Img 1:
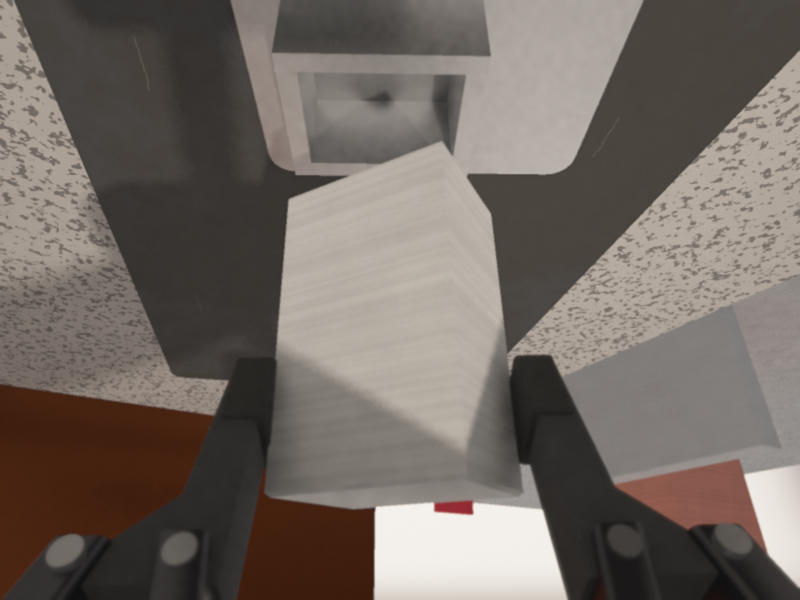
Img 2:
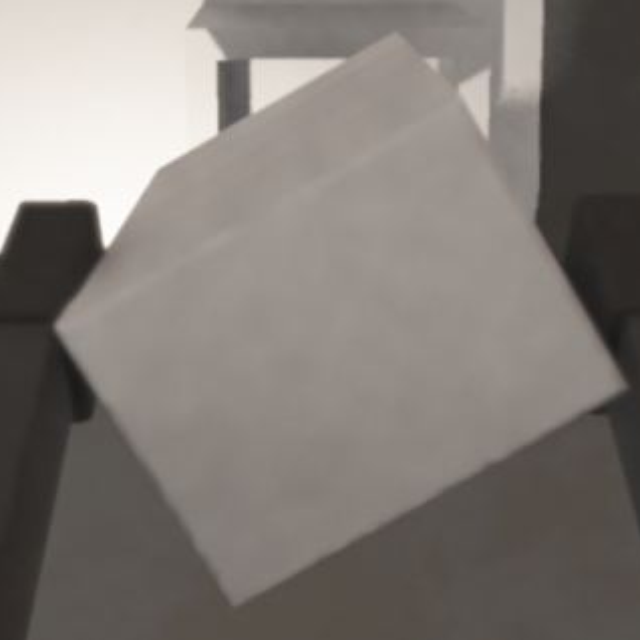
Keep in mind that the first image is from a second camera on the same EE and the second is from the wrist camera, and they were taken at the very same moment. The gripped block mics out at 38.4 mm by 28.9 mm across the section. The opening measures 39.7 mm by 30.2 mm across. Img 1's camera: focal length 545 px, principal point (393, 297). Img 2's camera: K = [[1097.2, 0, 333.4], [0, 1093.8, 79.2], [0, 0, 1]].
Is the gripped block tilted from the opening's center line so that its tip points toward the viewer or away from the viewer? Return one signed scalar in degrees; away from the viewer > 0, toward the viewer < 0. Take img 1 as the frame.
-3
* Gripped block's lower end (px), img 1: (392, 204)
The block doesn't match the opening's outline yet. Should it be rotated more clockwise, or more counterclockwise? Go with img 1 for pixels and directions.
It should be rotated more clockwise.
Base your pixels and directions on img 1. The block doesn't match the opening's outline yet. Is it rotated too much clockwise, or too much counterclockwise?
It's rotated too much counterclockwise.
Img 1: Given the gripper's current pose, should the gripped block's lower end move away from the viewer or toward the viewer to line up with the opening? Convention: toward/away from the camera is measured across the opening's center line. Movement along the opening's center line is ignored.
Toward
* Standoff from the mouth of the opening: 26 mm
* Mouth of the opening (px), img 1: (381, 122)
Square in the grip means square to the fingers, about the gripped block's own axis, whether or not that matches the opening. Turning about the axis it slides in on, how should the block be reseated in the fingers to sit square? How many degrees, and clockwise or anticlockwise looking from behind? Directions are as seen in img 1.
30 degrees clockwise
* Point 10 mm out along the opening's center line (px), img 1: (381, 151)
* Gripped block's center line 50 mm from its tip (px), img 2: (338, 301)
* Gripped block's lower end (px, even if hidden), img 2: (327, 186)
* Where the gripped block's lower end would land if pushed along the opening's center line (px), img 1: (392, 125)
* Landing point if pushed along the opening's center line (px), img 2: (321, 144)
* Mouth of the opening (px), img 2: (338, 148)
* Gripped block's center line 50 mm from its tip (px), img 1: (396, 413)
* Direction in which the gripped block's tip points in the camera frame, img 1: [-0.02, -0.90, 0.44]
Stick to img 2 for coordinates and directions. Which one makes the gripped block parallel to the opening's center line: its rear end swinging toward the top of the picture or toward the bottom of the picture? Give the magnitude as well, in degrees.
Down, 3°
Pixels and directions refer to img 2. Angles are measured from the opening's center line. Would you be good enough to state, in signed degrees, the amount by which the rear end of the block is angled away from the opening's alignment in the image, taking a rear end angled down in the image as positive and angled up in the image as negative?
-3°
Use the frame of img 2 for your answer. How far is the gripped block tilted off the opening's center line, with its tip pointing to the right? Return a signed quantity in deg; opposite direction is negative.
1
